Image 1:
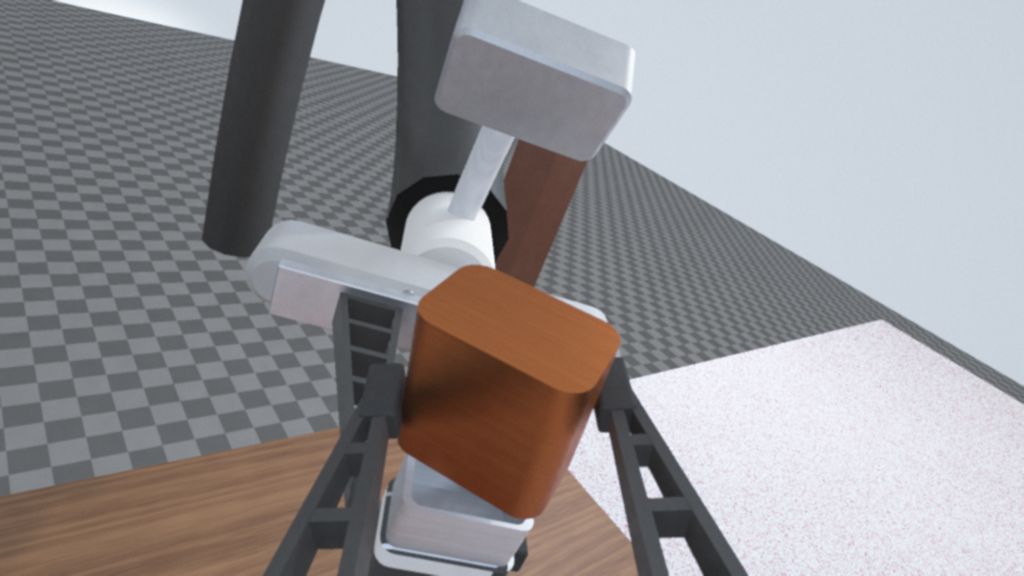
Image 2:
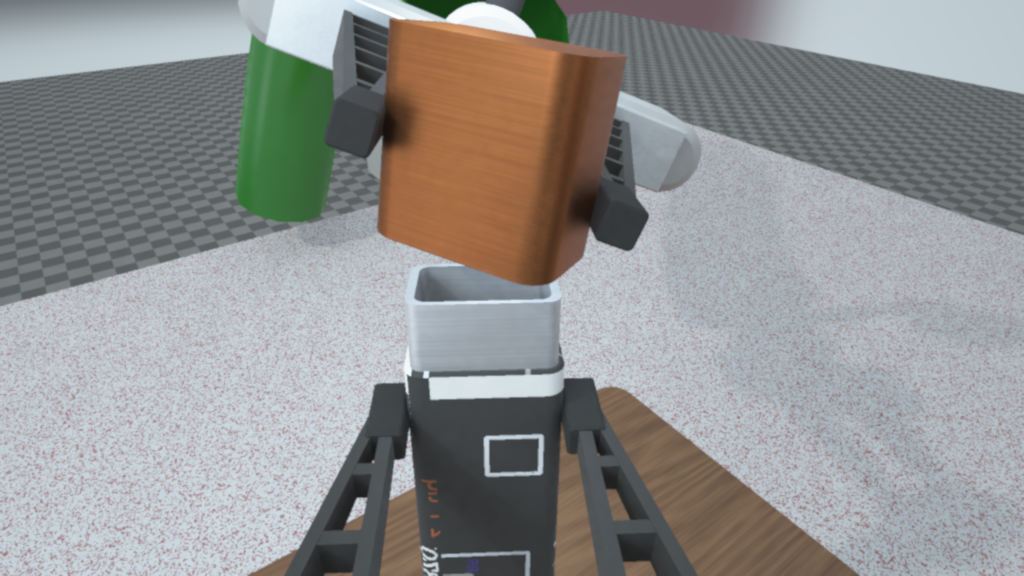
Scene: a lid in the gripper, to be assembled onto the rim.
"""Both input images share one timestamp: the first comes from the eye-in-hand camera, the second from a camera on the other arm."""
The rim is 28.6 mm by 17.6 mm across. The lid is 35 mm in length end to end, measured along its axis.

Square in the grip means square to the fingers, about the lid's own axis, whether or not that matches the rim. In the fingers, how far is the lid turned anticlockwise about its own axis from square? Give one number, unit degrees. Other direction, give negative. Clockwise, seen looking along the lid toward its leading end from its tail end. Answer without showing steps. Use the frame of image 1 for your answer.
-29
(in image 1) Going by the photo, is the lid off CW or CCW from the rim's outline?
It's off 29° CW.
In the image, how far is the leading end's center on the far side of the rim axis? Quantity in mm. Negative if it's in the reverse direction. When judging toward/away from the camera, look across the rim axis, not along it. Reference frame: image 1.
2.4
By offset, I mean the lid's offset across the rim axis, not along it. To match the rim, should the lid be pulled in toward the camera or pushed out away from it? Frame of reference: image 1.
Pulled in
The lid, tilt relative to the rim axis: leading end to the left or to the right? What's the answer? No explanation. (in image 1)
right
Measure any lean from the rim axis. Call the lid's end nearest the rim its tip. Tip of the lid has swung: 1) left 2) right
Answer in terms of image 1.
2
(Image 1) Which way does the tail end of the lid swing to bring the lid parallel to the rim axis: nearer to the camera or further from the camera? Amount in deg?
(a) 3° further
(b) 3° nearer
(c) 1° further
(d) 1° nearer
a
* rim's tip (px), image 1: [470, 484]
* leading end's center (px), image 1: [484, 447]
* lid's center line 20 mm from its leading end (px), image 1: [504, 379]
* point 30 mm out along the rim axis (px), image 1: [520, 389]
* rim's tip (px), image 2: [482, 282]
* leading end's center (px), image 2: [481, 241]
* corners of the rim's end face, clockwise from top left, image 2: [412, 264], [552, 262], [563, 301], [402, 305]
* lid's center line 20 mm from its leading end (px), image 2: [497, 130]
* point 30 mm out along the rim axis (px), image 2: [479, 122]
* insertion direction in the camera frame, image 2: [0.00, 0.90, 0.44]
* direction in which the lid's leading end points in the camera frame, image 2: [-0.15, 0.89, 0.43]
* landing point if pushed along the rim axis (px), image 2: [482, 288]
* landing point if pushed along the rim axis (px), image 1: [470, 474]
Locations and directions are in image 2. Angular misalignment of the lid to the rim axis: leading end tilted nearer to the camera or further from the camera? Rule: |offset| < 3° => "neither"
neither
